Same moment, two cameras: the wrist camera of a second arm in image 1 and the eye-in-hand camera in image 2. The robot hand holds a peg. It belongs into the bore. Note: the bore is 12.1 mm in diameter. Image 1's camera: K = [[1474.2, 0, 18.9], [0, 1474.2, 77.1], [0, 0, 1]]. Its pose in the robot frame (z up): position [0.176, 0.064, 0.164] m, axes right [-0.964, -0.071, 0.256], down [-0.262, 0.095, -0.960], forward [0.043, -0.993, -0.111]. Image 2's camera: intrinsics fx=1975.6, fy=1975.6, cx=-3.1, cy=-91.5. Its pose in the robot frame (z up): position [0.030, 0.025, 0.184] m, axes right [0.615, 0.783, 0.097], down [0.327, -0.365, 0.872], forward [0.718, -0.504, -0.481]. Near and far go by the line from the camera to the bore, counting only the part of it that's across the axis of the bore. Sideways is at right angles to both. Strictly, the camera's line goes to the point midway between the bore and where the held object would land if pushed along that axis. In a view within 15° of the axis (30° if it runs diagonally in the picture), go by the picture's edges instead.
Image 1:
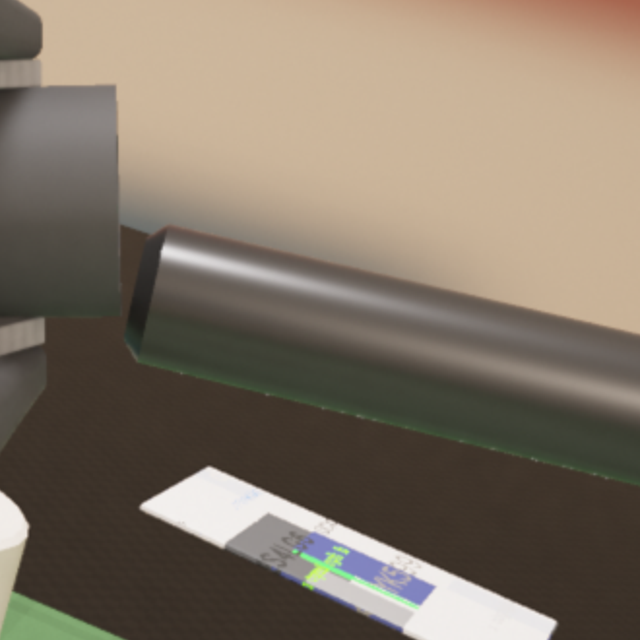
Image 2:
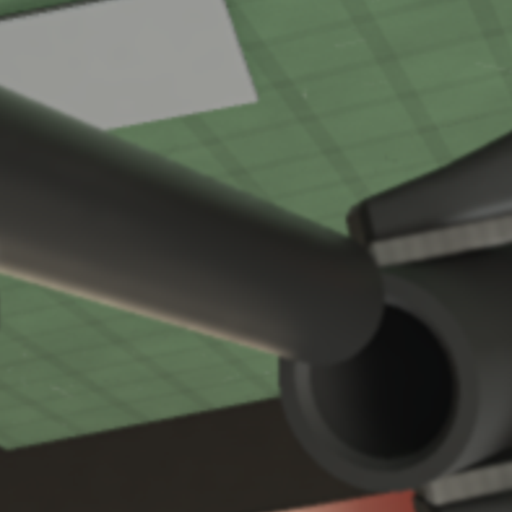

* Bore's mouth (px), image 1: (118, 199)
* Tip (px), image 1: (135, 288)
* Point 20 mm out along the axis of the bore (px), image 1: (396, 195)
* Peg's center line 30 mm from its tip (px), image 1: (544, 386)
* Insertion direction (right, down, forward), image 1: [-1.00, 0.02, 0.07]
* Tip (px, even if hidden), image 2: (329, 300)
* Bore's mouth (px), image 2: (375, 381)
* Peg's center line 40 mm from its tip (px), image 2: (62, 203)
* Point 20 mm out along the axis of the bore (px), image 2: (259, 419)
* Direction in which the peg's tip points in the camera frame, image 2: [0.55, 0.31, 0.78]
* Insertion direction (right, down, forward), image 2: [0.56, 0.07, 0.82]
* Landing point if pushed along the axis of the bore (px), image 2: (334, 298)
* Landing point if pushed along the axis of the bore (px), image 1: (120, 288)
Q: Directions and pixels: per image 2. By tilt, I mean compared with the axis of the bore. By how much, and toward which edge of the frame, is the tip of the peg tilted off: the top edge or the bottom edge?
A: 13° toward the bottom edge
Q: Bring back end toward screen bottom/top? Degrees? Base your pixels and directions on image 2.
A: Toward screen bottom, 13°
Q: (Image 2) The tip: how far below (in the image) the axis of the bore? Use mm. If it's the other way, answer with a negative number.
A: -7
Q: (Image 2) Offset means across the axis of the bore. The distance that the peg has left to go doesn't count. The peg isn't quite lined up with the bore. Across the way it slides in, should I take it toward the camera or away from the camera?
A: toward
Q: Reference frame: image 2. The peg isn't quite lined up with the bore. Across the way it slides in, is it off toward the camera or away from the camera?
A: away
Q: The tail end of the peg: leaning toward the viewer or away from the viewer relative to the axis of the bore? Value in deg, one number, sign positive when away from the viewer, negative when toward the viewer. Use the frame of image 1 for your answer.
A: -1
